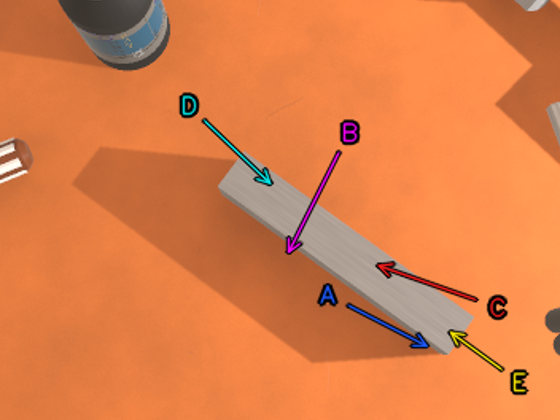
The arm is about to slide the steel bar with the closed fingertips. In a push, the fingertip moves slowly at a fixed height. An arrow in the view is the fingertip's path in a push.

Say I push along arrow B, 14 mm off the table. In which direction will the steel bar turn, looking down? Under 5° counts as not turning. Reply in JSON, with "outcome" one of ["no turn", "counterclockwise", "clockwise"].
{"outcome": "counterclockwise"}

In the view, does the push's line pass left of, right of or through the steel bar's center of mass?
Left of it

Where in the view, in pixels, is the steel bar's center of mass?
[343, 253]

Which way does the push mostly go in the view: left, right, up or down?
down

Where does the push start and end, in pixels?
From [338, 152] to [288, 252]
